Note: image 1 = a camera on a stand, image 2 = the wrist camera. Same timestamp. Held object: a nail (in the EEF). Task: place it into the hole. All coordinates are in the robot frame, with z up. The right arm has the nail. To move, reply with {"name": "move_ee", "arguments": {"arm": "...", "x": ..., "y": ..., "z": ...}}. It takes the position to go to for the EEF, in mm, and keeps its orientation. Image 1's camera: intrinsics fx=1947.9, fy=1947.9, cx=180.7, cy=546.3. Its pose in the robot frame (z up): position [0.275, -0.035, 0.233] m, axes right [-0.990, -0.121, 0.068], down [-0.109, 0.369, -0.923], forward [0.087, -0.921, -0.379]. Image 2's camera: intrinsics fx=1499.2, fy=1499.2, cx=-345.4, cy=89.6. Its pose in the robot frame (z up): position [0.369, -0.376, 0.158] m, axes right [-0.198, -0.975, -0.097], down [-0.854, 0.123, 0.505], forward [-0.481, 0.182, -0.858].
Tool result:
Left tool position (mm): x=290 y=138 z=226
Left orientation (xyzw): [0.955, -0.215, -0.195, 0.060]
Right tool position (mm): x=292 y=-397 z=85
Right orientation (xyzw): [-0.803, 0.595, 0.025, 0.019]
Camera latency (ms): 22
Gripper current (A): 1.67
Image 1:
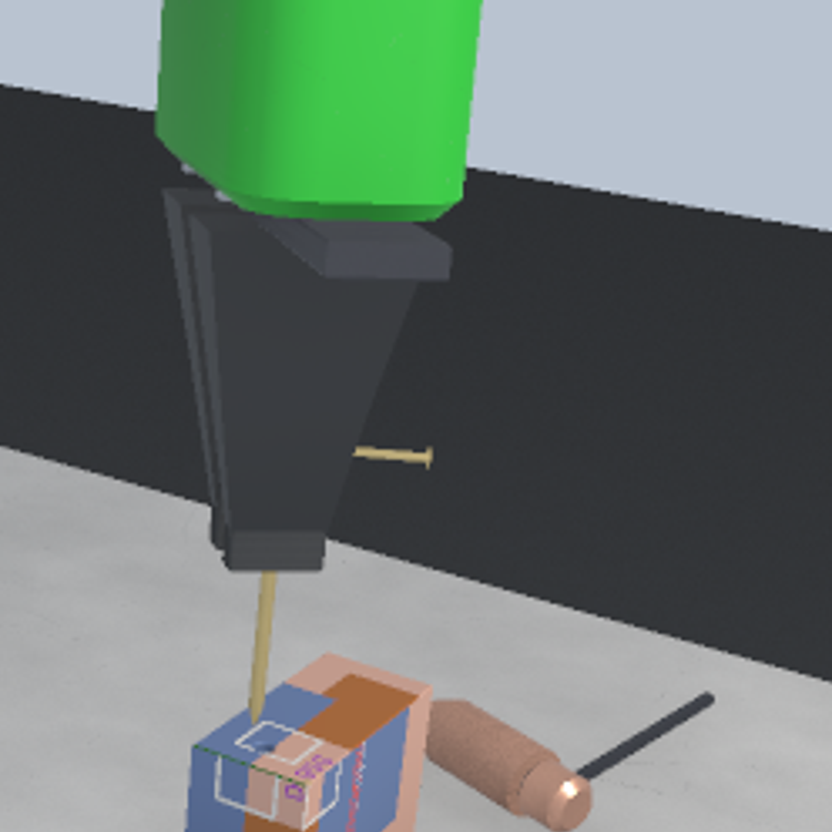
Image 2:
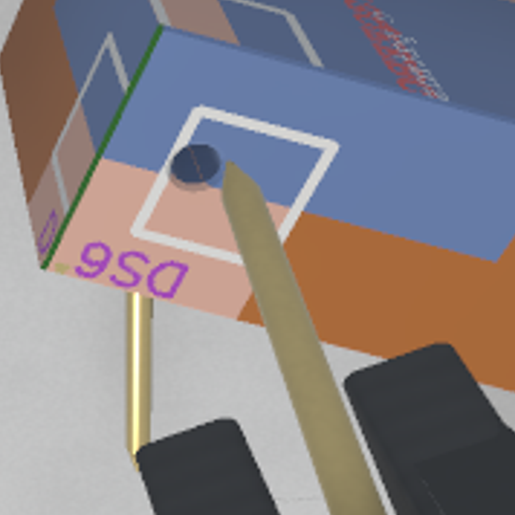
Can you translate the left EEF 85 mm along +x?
{"name": "move_ee", "arguments": {"arm": "left", "x": 375, "y": 138, "z": 226}}
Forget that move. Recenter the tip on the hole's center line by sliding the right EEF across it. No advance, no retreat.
{"name": "move_ee", "arguments": {"arm": "right", "x": 289, "y": -395, "z": 85}}
